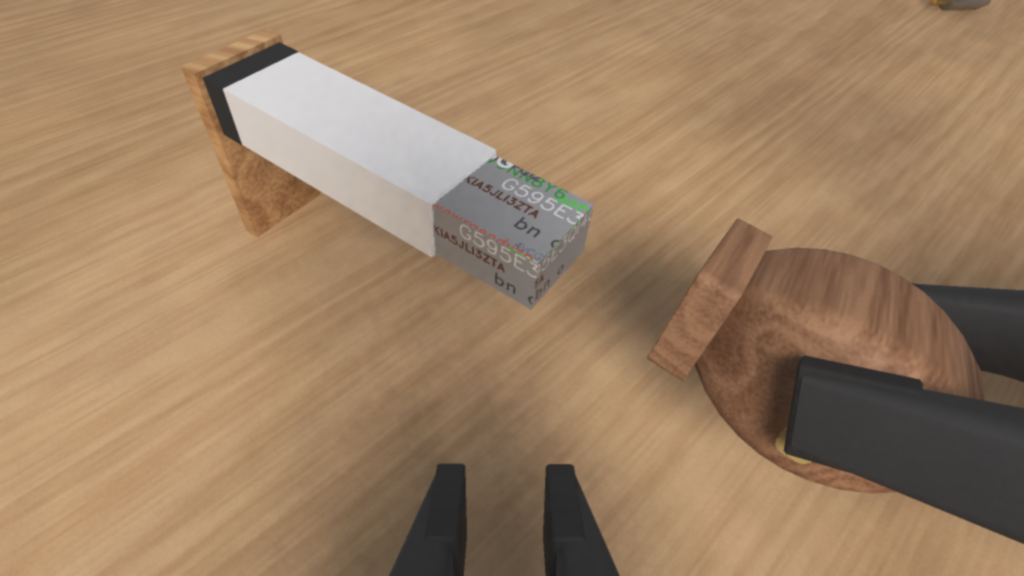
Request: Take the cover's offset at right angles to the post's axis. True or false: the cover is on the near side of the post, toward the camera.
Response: False
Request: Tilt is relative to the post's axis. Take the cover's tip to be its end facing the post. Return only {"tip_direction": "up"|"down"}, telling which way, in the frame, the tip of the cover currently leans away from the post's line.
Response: {"tip_direction": "up"}
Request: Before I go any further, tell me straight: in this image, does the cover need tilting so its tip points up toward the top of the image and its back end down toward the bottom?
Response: No
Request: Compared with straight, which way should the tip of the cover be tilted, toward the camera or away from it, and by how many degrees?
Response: Away from the camera, 3°
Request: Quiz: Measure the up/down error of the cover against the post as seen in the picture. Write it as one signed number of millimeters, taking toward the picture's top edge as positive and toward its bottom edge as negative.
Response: +8.2 mm
